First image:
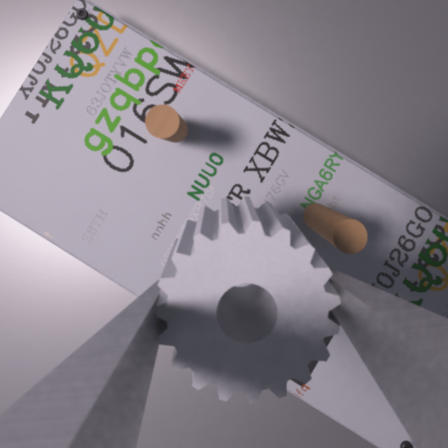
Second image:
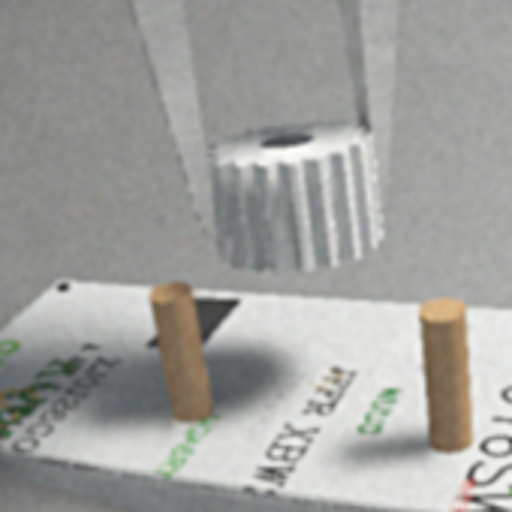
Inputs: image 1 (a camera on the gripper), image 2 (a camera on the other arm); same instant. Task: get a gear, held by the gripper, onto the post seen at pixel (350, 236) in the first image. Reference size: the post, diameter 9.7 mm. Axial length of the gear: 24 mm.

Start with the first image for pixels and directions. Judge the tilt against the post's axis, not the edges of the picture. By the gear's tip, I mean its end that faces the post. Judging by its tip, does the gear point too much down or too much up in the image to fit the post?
up
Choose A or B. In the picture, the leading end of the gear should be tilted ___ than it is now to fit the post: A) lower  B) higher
A
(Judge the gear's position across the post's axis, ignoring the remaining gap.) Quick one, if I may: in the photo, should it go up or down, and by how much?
Up, 7 mm
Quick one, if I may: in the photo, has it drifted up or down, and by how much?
Down, 7 mm
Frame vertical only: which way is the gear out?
Toward the bottom
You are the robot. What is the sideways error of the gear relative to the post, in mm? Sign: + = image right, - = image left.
-31 mm
